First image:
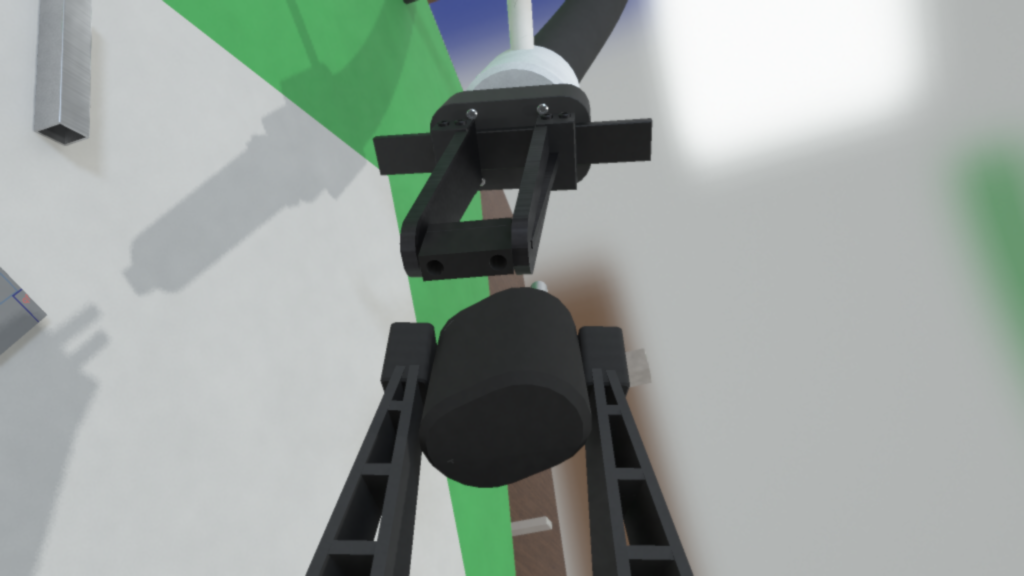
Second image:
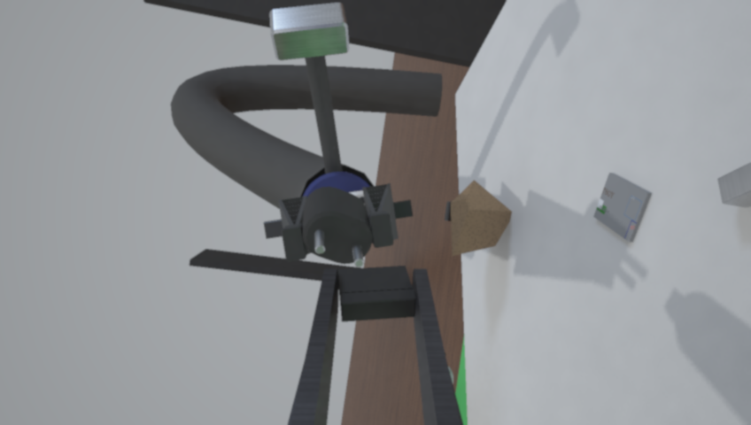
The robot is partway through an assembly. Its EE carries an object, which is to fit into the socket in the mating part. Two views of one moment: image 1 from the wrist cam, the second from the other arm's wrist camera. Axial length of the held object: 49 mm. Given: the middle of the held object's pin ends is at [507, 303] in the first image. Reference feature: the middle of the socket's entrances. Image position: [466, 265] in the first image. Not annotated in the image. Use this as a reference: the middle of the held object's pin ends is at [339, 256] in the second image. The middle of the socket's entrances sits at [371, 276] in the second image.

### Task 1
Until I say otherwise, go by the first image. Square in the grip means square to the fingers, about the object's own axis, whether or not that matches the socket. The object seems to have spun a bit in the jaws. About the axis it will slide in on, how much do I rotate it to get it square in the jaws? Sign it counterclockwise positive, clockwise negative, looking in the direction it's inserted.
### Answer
-32°
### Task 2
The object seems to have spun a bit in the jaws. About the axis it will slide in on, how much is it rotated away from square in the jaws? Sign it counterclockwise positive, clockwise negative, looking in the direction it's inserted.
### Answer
32°
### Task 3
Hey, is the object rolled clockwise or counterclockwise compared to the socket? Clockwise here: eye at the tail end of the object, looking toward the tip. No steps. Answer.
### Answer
counterclockwise
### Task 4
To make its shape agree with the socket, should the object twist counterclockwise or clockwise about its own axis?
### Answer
clockwise
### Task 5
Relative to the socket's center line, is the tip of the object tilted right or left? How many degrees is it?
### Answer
0°
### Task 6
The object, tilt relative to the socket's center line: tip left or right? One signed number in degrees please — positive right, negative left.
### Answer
0
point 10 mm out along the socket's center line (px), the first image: [463, 281]
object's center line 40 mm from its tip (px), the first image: [504, 406]
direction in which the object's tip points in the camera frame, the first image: [0.00, -0.49, 0.87]
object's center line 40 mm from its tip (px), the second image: [335, 217]
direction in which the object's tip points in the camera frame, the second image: [0.11, 0.43, -0.90]
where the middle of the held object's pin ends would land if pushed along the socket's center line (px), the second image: [342, 281]
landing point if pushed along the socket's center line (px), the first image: [507, 266]
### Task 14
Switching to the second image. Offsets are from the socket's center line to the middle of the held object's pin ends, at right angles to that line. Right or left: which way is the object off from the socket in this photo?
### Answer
It's off to the left.
